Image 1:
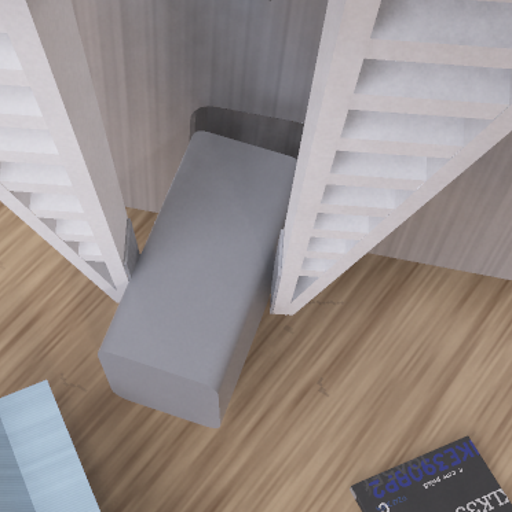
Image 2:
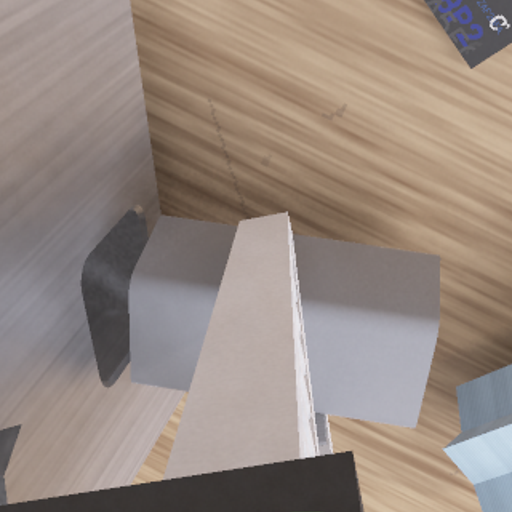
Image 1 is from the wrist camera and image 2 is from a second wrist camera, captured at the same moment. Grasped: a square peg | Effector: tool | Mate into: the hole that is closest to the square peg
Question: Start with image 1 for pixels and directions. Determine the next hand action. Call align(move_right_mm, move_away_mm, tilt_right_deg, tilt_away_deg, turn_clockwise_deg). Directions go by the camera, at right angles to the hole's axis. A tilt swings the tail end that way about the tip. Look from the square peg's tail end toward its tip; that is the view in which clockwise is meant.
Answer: align(0.0, 0.2, 8, -9, 2)
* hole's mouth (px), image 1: (251, 165)
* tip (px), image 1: (247, 181)
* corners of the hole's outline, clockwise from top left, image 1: (194, 106), (319, 129), (300, 216), (192, 196)
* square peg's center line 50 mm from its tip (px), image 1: (167, 377)
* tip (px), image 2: (147, 298)
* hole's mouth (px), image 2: (123, 295)
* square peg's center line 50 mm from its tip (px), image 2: (408, 338)
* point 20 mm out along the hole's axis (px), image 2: (220, 305)
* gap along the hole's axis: 5 mm
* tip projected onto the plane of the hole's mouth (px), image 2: (122, 295)
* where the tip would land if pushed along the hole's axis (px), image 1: (251, 164)
